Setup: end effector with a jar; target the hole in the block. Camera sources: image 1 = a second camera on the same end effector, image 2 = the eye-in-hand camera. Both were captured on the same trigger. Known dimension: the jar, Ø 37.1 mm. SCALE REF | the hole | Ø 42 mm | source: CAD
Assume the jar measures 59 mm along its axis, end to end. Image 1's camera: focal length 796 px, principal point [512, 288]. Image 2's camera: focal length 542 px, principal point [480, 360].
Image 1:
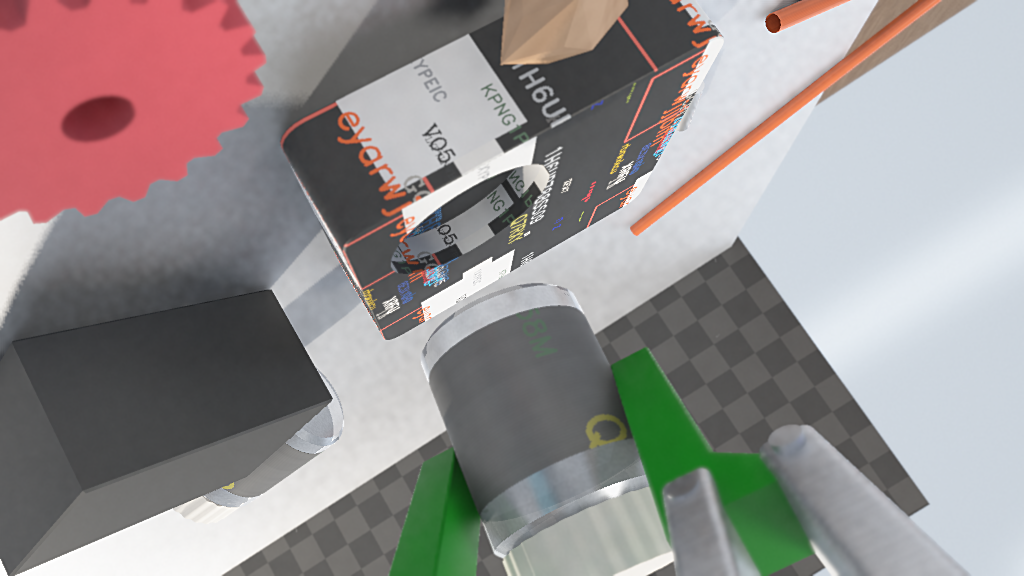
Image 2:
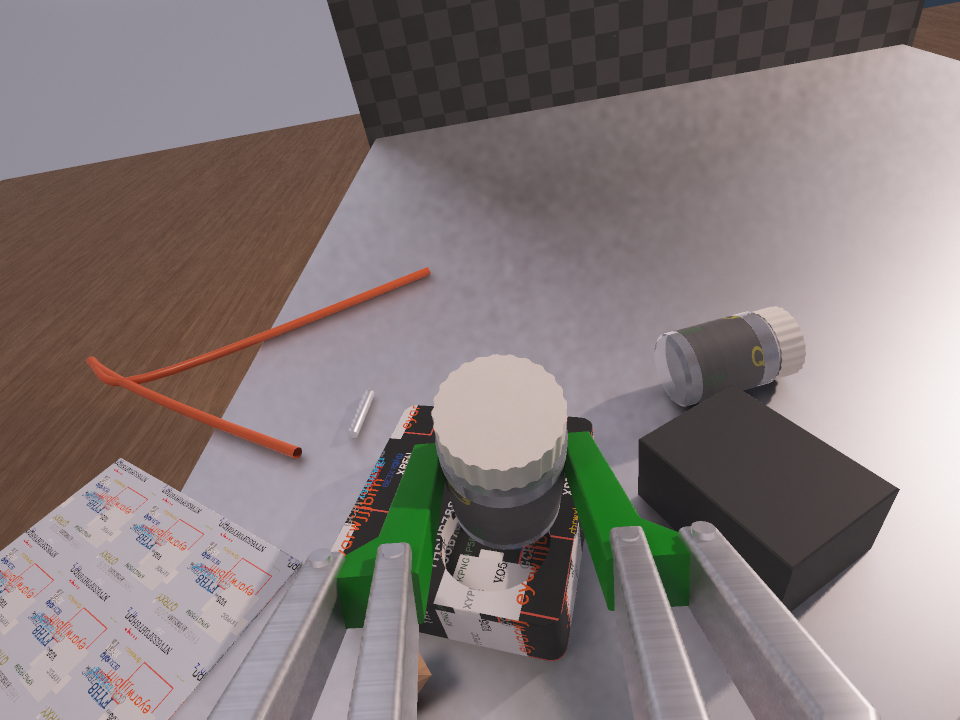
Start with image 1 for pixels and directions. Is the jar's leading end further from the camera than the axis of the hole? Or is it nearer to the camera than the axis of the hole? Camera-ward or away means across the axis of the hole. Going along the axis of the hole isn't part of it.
Further
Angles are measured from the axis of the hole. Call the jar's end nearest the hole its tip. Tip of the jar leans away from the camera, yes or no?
Yes
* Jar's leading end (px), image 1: [496, 325]
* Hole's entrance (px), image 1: [471, 221]
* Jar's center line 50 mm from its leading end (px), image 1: [591, 539]
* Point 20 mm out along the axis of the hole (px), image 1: [518, 294]
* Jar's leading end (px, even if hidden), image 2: [506, 497]
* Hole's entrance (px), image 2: [494, 537]
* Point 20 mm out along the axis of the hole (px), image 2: [485, 505]
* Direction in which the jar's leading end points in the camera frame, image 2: [0.07, 0.60, 0.80]
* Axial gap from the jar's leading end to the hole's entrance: 23 mm
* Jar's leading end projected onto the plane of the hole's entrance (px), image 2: [515, 535]
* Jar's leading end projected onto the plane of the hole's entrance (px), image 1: [443, 240]
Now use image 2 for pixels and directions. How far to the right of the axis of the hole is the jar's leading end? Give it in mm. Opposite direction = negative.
8
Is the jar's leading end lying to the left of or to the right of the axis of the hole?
Right
